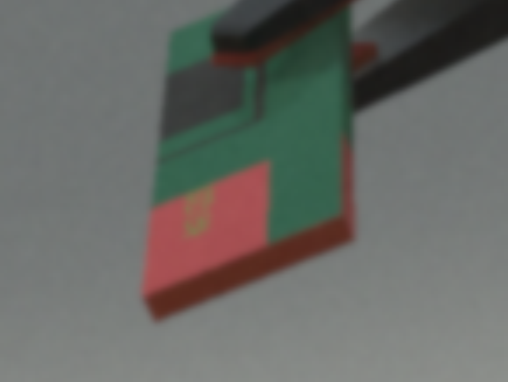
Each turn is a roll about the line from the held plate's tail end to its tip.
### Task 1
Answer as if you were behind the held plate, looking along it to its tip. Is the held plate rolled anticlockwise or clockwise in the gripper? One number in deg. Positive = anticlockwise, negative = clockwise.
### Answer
-13
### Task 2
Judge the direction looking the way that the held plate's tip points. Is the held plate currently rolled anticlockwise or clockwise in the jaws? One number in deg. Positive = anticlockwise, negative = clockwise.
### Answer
-13
